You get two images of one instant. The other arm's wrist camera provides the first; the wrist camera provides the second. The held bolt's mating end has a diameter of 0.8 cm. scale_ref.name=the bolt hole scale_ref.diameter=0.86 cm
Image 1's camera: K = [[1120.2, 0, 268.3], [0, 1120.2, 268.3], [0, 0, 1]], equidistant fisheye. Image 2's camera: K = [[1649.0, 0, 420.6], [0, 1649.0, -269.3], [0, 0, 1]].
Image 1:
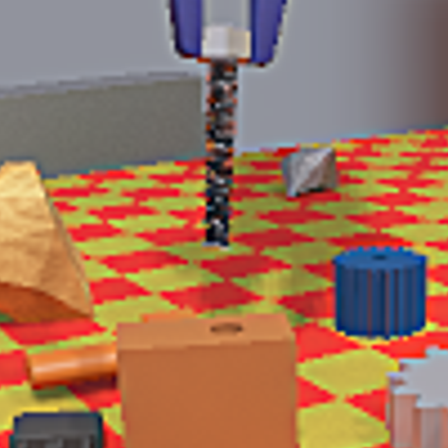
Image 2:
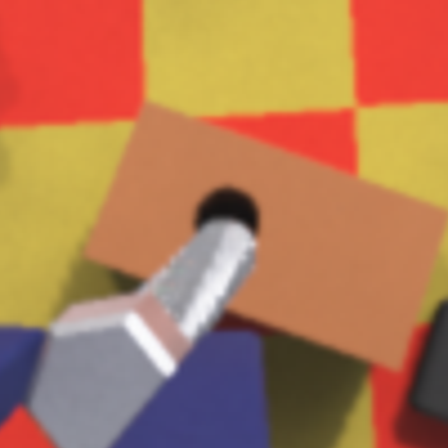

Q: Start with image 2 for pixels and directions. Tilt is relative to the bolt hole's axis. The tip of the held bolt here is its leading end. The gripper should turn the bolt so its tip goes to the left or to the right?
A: So the tip goes to the left.
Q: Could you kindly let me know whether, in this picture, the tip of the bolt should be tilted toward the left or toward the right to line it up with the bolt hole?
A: The tip should be tilted toward the left.
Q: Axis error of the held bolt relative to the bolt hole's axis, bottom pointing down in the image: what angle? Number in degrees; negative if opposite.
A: -13
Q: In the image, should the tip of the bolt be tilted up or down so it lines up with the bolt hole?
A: down
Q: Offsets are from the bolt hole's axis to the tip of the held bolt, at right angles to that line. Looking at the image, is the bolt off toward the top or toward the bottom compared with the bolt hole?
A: It's off toward the bottom of the image.
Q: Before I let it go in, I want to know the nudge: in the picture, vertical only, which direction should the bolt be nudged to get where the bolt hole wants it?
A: Up
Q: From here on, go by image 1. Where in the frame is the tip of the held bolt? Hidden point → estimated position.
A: (216, 248)
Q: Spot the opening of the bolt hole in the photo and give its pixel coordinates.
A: (226, 328)
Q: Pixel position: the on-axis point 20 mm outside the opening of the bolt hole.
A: (223, 250)
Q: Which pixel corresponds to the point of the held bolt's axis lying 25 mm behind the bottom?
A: (220, 147)
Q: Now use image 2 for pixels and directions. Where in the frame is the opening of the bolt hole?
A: (227, 221)
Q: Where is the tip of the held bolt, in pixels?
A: (224, 253)
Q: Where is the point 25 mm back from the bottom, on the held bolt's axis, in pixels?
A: (177, 306)
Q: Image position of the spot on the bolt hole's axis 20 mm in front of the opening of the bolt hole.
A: (226, 215)
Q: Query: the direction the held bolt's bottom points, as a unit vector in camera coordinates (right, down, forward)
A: [0.07, 0.09, 0.99]
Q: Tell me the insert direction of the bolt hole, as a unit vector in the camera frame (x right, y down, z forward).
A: [-0.11, 0.31, 0.94]
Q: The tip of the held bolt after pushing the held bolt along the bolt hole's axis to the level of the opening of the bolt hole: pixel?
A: (224, 255)
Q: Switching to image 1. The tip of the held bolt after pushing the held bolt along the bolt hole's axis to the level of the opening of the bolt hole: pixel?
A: (220, 323)
